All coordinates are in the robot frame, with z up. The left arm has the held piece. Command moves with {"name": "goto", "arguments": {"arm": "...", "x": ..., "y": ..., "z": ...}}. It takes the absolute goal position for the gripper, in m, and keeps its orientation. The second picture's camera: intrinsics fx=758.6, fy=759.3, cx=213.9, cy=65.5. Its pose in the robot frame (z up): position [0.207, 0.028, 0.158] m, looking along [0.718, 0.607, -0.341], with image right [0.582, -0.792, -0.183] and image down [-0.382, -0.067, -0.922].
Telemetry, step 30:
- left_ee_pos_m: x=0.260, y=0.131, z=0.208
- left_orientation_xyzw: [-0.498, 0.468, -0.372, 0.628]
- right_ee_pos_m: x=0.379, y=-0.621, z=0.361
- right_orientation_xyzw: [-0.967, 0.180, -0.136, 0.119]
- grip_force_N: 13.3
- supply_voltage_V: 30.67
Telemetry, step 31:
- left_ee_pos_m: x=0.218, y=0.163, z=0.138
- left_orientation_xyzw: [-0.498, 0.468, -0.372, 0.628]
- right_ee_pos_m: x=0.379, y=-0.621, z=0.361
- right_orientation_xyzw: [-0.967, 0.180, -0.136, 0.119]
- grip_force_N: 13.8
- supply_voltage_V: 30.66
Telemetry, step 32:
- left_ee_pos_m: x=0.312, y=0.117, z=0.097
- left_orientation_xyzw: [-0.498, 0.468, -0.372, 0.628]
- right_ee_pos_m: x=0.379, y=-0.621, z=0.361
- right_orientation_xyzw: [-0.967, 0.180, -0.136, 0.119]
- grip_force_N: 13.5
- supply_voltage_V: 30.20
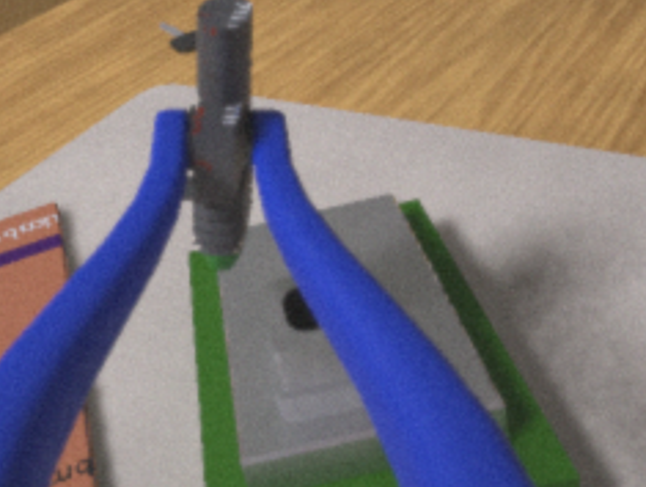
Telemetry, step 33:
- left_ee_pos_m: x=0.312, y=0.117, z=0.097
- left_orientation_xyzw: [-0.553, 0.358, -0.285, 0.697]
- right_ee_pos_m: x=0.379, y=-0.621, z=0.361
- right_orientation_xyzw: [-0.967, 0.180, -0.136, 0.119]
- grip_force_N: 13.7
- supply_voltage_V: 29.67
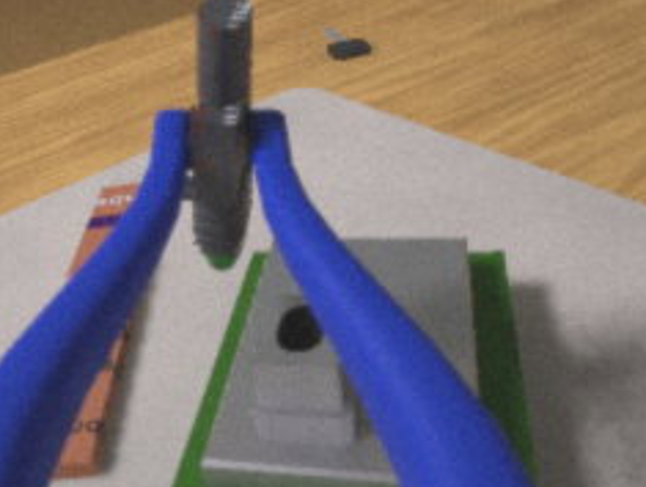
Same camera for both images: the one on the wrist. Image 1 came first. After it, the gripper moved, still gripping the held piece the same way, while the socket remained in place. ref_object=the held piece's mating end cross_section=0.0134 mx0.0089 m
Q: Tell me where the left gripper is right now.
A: x=0.312, y=0.117, z=0.097
